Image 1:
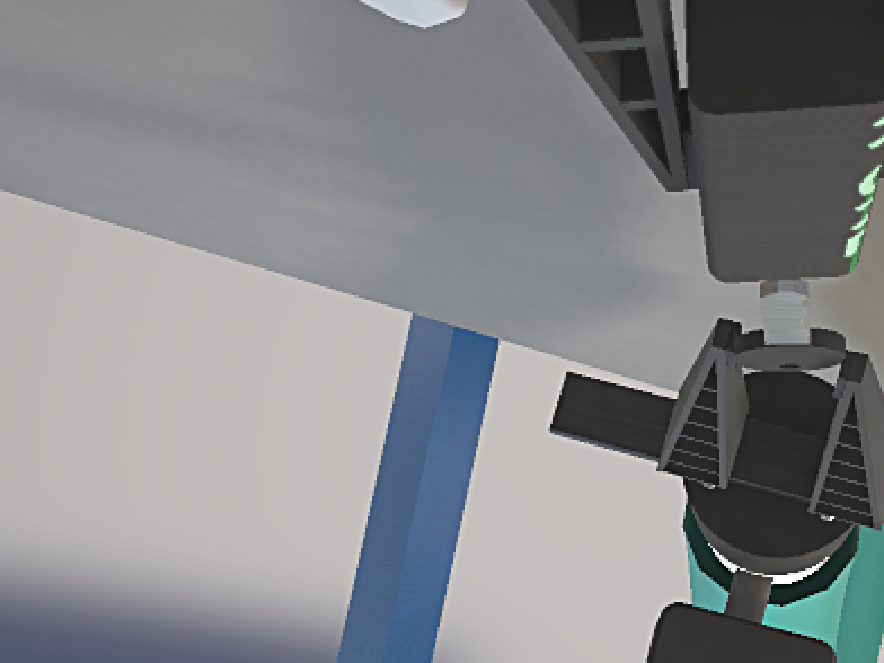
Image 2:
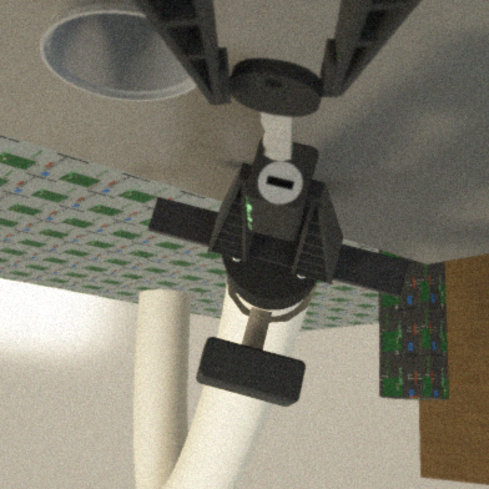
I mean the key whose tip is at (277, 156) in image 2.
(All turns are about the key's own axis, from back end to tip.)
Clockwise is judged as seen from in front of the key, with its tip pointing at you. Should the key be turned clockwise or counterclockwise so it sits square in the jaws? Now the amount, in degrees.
Clockwise, 15°
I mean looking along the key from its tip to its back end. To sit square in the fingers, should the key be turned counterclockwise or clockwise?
Clockwise
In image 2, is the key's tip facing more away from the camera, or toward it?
Away
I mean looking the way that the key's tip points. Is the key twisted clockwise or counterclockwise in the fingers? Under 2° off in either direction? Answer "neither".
Clockwise
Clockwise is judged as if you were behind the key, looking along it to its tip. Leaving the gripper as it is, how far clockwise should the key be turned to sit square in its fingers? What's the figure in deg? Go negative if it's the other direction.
-15
